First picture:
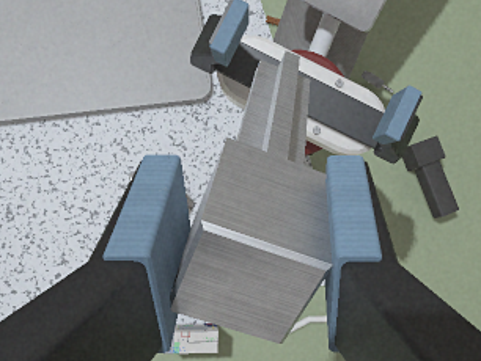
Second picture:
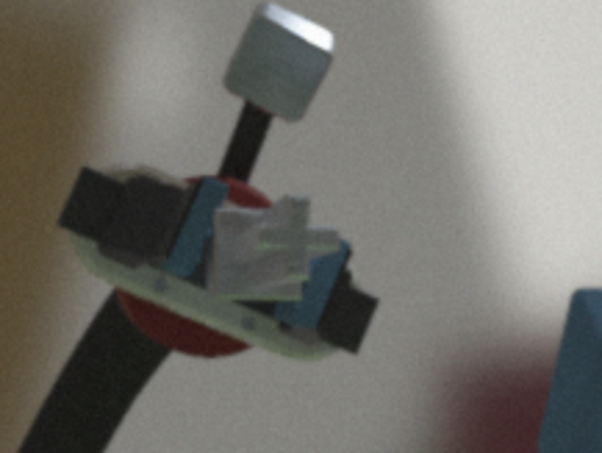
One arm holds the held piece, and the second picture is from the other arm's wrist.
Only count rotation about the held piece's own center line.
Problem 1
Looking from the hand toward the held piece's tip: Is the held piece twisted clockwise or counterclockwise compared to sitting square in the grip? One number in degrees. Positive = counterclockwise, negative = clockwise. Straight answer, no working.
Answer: -22
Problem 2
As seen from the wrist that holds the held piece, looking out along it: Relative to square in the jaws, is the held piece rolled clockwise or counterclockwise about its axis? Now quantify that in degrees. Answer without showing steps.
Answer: Clockwise, 22°
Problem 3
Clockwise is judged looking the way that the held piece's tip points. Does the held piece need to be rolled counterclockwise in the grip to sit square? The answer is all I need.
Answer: Yes
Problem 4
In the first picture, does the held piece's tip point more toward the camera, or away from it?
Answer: Away
